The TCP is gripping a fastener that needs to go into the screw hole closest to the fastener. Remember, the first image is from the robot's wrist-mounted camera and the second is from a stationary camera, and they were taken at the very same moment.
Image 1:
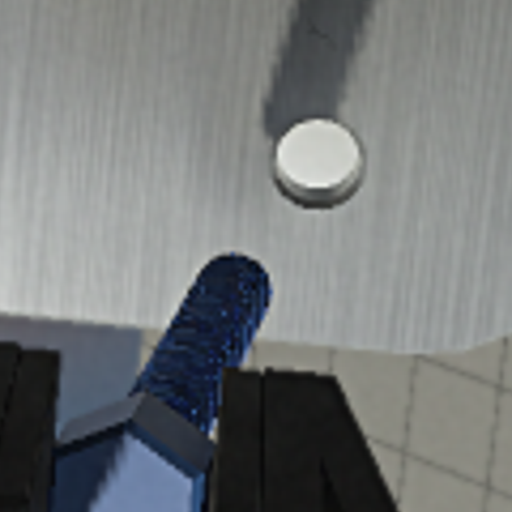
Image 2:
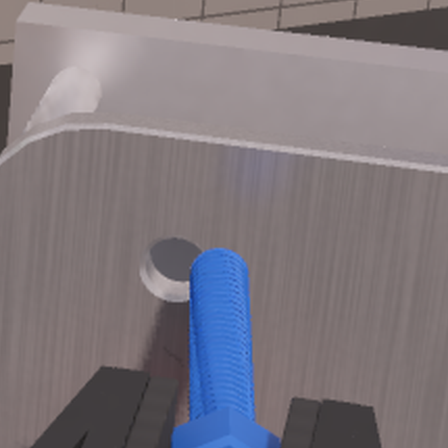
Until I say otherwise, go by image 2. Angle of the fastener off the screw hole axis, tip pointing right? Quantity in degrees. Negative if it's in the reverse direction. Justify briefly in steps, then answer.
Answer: Tip at (218, 273)
20 mm back along its center line: (221, 381)
If it were straight, that would be at (186, 372)
The difference has a component of 36.3 px right
At about 13.08 px/mm, that's 36.3 / 13.08 = 2.8 mm
Its tail end leans asin(2.8 / 20) = 8° that way, so its tip points left
Final answer: -8
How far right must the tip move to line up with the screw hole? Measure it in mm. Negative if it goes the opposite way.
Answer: -3.7
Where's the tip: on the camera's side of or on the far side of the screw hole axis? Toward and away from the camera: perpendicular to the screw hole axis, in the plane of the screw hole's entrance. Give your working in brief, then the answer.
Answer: Image 2: tip at (218, 273), screw hole at (175, 268)
Image 1: tip at (234, 289), screw hole at (318, 162)
Let g be the gap along the axis, d the offset away from image 2's camera, and s the offset to the right in image 2
s ≈ 3.7 mm
In image 2 it looks -0.9 mm out along the axis: 0.41 g + 0.91 d - 0.02 s = -0.9
In image 1 it looks 7.6 mm out along the axis: 0.28 g - 0.9 d - 0.34 s = 7.6
Solving: g = 11.7 mm, d = -6.2 mm
Final answer: Camera's side
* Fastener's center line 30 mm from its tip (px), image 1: (147, 456)
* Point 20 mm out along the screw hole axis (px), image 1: (323, 257)
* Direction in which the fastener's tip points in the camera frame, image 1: [0.17, -0.17, 0.97]
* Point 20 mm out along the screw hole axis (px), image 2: (141, 361)
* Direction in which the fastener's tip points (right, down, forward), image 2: [0.15, -0.41, 0.90]
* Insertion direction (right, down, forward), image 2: [0.28, -0.38, 0.88]
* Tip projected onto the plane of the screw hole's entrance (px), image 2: (235, 221)
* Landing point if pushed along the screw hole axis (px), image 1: (237, 231)
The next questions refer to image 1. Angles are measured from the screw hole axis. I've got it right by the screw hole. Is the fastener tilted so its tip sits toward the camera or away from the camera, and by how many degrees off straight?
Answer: Tip away from the camera, 2°
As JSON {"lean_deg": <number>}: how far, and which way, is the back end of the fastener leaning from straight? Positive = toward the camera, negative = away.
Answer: {"lean_deg": 2}
